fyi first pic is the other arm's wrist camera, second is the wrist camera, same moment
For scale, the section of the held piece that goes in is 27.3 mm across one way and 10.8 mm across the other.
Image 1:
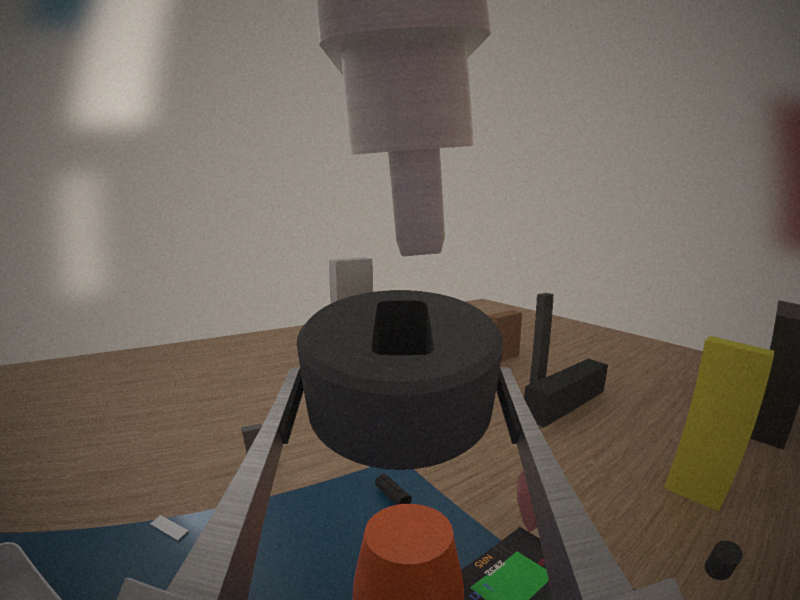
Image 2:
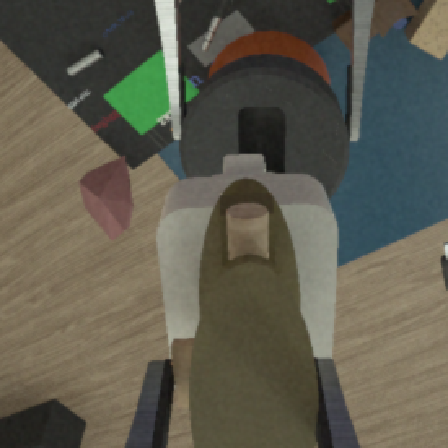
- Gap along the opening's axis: 20.9 mm
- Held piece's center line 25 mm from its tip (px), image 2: (246, 233)
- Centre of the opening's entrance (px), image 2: (261, 154)
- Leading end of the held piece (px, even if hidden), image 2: (245, 195)
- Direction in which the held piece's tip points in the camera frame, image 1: [0.08, 0.91, 0.41]
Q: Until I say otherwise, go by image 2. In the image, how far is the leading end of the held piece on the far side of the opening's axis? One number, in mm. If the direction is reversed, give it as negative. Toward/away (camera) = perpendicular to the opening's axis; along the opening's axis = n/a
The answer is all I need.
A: 5.4
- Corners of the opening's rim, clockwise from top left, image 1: (377, 300), (426, 300), (435, 355), (370, 355)
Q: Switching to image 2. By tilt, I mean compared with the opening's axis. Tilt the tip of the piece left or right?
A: Right
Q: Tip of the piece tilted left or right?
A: Left
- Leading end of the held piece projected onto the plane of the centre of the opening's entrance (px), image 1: (416, 316)
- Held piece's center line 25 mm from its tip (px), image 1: (410, 142)
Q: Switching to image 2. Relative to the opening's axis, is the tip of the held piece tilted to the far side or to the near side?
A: Far side
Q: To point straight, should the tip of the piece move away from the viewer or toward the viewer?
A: toward
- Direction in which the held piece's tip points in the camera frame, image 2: [0.01, -0.45, 0.89]
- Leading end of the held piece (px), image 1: (418, 241)
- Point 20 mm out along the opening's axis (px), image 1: (402, 250)
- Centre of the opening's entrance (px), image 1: (402, 324)
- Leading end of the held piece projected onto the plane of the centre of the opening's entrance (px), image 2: (249, 169)
